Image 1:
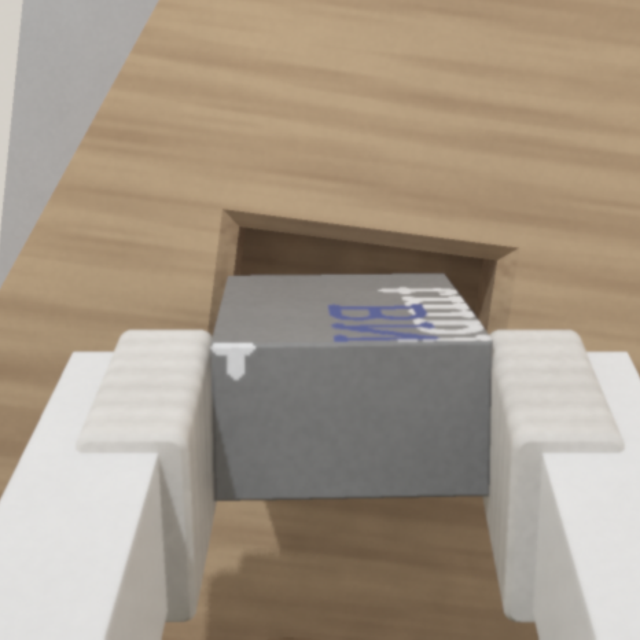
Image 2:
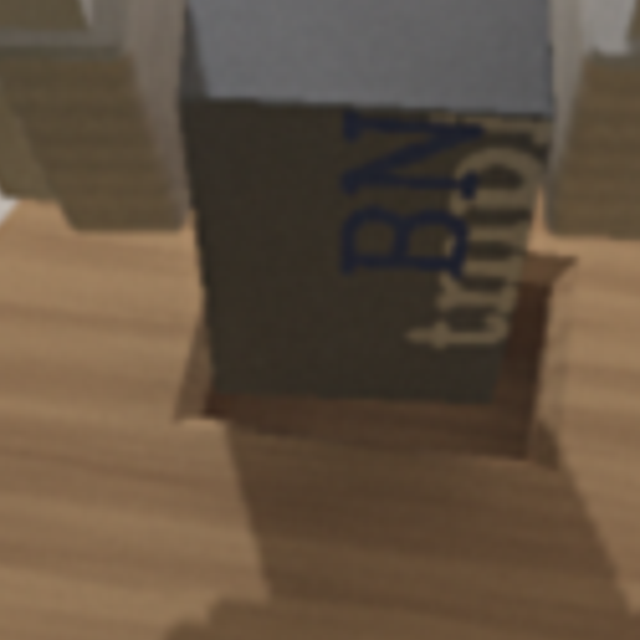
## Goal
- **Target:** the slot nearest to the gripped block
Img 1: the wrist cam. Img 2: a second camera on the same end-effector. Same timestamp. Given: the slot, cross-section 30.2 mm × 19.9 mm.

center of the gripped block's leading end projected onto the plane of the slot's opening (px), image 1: (336, 334)
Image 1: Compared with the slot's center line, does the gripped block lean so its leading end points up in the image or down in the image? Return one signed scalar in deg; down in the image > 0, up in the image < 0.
-1.1
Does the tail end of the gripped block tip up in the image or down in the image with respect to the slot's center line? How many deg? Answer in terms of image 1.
down, 1.1°
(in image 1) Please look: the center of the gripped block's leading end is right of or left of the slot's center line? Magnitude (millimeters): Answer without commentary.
left, 2 mm
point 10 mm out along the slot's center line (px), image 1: (359, 349)
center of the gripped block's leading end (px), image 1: (336, 335)
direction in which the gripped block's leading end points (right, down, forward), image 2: [-0.07, 0.38, 0.92]
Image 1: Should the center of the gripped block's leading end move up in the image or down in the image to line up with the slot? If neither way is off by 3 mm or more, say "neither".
neither
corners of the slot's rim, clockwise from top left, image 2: (240, 231), (556, 271), (535, 450), (198, 406)
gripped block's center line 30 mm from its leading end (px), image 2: (367, 74)
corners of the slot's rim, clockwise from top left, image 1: (237, 228), (499, 262), (474, 430), (217, 397)
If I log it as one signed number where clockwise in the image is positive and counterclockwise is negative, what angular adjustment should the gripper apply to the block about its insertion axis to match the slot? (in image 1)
7.6°
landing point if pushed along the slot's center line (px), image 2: (355, 340)
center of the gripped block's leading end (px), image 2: (355, 334)
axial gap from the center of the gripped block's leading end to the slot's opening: 1 mm
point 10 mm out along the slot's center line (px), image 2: (383, 264)
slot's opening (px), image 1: (357, 330)
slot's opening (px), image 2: (382, 337)
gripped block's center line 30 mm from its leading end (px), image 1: (350, 409)
